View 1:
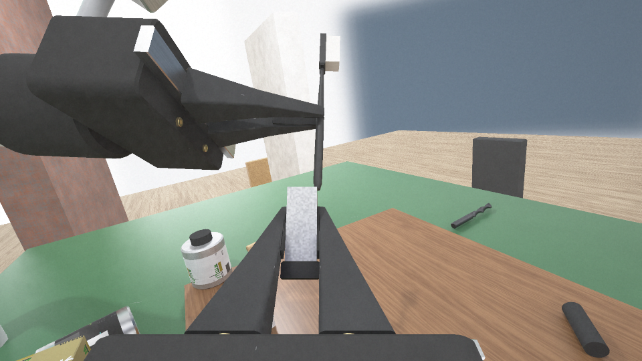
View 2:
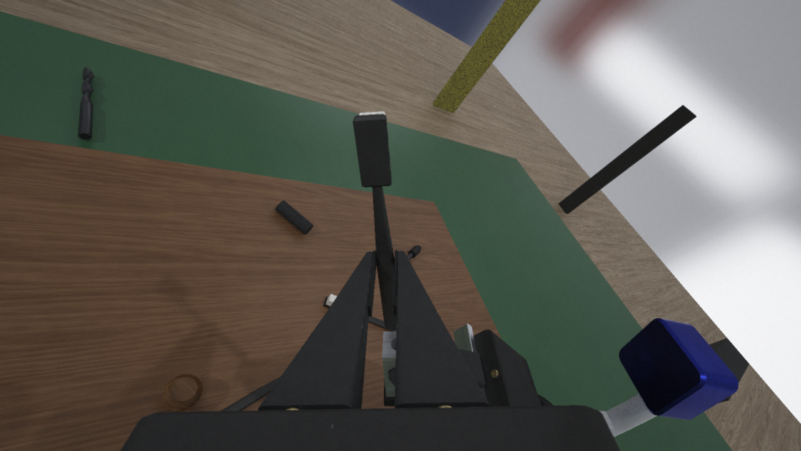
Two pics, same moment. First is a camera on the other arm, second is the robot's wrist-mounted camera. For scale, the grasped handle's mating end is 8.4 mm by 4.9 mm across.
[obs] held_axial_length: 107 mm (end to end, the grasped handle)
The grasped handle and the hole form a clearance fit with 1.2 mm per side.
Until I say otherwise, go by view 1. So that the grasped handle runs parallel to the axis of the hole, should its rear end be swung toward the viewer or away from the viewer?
Toward

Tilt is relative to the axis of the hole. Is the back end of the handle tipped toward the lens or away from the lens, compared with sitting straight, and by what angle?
Away from the lens, 2°

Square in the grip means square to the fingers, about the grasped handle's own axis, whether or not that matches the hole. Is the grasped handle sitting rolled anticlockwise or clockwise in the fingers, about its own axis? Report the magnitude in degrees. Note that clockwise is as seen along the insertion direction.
0°

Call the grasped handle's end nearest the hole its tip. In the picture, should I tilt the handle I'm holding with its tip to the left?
No

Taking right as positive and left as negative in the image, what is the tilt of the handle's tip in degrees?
-2°

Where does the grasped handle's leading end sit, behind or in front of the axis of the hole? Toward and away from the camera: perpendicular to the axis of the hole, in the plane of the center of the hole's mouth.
Behind

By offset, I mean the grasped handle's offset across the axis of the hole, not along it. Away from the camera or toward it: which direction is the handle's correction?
Toward the camera.

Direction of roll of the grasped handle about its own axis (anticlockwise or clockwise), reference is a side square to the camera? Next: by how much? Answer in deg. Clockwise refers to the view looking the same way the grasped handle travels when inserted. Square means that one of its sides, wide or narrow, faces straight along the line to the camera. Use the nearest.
Unclear from this view: probably between 12° clockwise and 19° anticlockwise. A closer look or another angle would help.

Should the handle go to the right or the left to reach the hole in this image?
The left

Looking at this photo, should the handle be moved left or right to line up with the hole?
It should be moved left.
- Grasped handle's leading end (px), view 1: [317, 189]
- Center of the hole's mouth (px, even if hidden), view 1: [303, 191]
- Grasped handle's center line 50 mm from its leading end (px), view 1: [320, 111]
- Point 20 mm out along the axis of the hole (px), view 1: [304, 156]
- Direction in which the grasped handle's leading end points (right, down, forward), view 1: [-0.03, 0.95, -0.32]
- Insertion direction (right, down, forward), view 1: [0.00, 0.96, -0.30]
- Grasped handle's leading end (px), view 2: [393, 328]
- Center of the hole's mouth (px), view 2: [401, 343]
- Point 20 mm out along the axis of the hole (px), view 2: [400, 317]
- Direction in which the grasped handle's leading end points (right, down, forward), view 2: [0.06, 0.83, 0.56]
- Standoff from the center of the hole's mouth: 2.3 mm
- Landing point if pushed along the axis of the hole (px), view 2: [393, 331]
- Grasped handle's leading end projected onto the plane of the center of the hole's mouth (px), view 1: [317, 193]

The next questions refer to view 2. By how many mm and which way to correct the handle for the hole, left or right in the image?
3.7 mm right

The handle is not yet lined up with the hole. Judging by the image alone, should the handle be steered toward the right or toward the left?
Toward the right
